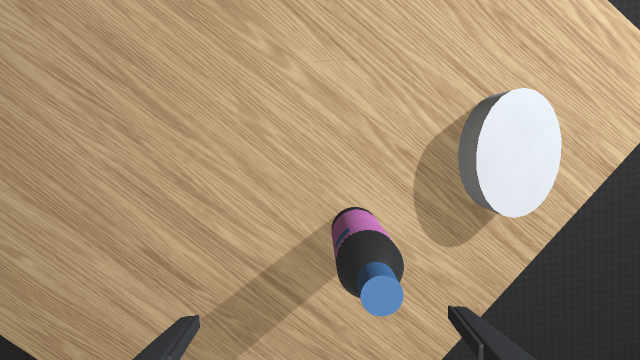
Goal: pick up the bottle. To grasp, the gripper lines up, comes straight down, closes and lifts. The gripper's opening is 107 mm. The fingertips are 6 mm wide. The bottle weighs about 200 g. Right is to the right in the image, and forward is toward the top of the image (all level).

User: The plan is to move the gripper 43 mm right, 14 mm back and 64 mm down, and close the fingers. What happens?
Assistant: The fingers miss it, and close on air.
